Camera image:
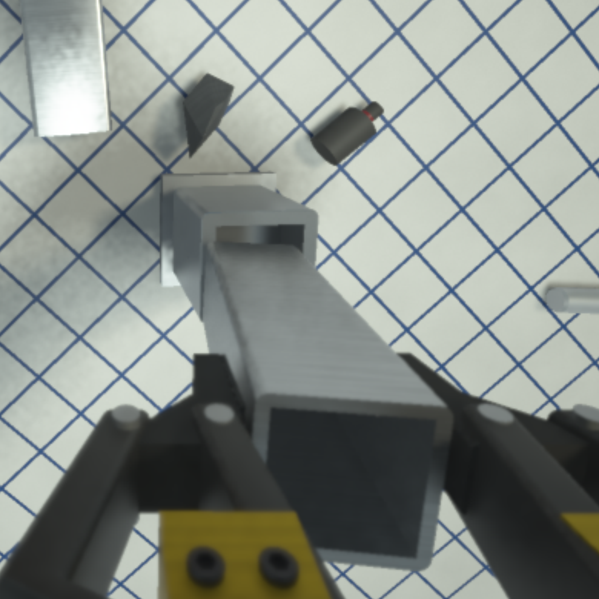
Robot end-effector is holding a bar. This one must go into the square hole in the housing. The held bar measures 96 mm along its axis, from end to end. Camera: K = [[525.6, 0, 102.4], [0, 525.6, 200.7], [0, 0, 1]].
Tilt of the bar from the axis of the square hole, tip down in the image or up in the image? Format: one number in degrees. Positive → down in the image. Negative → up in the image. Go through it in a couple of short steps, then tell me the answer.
Tip at (249, 285)
50 mm back along its center line: (281, 353)
If it were straight, that would be at (313, 355)
The difference has a component of 2.2 px up in the image
At about 3.75 px/mm, that's 2.2 / 3.75 = 0.6 mm
Its rear end leans asin(0.6 / 50) = 1° that way, so its tip points down in the image
Final answer: 1
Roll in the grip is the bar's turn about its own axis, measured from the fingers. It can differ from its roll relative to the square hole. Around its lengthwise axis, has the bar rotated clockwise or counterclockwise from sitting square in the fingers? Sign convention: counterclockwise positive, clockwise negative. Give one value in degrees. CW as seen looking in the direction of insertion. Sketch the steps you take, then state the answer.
Across its tip, its midline runs from (204, 283) to (294, 288)
Square in the fingers, that would run from (204, 284) to (294, 286)
So it's rolled about 2° clockwise
Final answer: -2
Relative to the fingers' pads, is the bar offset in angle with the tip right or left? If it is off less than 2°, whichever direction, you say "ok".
Right
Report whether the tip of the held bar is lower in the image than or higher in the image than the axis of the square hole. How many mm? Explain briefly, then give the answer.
Tip at (249, 285), square hole at (258, 268)
Gap along the axis ≈ 2.6 mm
Pushed straight in, it lands at (246, 283)
Its miss has a component of 14.7 px down in the image
Scale that way ≈ 2.77 px/mm
Offset = 14.7 / 2.77 = 5.3 mm
Final answer: Lower, 5.3 mm
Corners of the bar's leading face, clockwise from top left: (206, 241), (298, 245), (290, 329), (202, 324)
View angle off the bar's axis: 21°
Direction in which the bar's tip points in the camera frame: [0.11, -0.18, 0.98]
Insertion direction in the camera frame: [-0.05, -0.19, 0.98]
